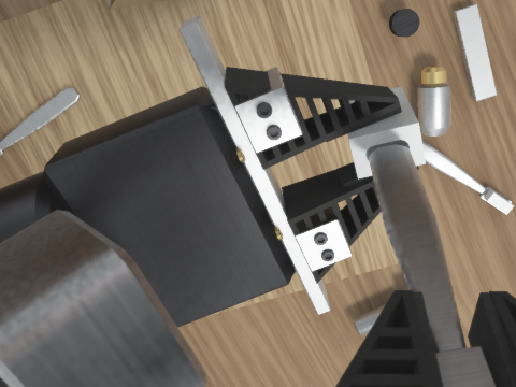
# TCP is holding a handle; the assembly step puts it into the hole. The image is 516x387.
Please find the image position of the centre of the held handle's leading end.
(387, 150)
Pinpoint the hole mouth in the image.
(387, 151)
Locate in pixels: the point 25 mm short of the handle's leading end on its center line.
(400, 191)
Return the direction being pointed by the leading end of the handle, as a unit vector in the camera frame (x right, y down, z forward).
[-0.03, -0.55, 0.83]
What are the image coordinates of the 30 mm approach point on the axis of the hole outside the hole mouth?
(400, 194)
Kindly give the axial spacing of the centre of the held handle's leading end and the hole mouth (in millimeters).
2.4
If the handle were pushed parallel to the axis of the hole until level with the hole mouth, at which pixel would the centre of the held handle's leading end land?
(386, 147)
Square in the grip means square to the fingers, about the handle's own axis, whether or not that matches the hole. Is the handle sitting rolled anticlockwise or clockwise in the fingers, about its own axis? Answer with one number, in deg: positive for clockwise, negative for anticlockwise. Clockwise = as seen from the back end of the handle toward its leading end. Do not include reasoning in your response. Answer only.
-12
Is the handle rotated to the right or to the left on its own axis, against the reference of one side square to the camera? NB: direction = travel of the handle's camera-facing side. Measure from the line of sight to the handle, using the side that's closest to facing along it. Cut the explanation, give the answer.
Right
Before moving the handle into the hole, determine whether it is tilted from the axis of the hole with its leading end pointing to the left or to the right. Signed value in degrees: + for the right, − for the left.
-1
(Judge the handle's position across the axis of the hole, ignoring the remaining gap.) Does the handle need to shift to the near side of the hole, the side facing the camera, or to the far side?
far
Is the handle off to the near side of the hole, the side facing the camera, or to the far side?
near
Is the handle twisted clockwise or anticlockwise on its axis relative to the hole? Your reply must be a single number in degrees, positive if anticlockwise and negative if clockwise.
-2
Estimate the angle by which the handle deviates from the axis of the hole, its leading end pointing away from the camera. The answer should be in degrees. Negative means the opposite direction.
-5
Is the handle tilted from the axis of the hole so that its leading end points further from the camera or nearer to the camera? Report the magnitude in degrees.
5 deg nearer
